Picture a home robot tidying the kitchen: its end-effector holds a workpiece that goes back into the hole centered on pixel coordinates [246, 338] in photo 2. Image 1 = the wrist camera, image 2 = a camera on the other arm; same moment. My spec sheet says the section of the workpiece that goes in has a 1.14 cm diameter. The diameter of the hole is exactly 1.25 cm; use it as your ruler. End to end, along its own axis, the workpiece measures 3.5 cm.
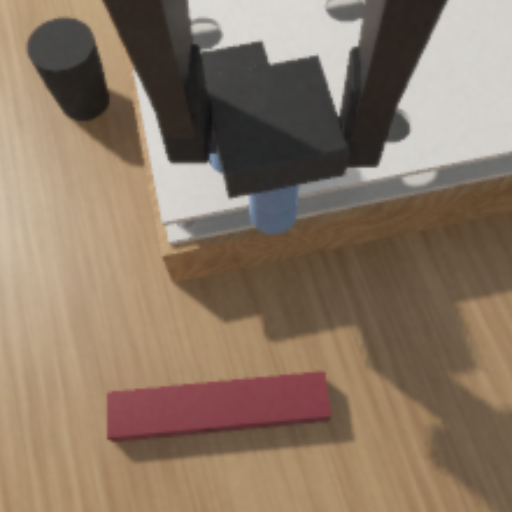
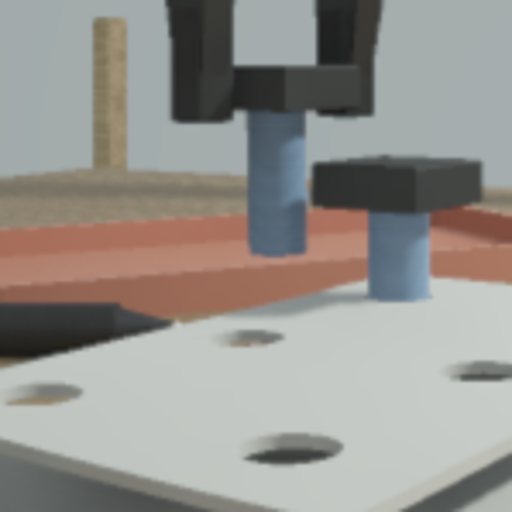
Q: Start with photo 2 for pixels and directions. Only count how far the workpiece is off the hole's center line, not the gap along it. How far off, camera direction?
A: 44.3 mm too far from the camera.
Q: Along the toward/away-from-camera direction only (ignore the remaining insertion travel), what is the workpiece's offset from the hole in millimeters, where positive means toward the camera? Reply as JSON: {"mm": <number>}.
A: {"mm": -44.3}
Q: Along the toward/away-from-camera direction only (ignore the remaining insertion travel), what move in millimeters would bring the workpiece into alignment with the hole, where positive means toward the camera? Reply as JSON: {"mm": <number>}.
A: {"mm": 44.3}
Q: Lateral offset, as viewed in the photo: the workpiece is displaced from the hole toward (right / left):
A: Right
